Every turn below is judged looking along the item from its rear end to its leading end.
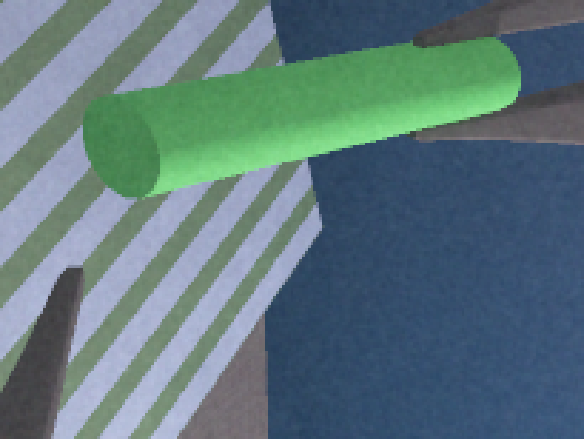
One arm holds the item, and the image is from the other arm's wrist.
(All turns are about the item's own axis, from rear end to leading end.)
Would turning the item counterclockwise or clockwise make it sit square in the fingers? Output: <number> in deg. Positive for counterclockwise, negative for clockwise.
2.0
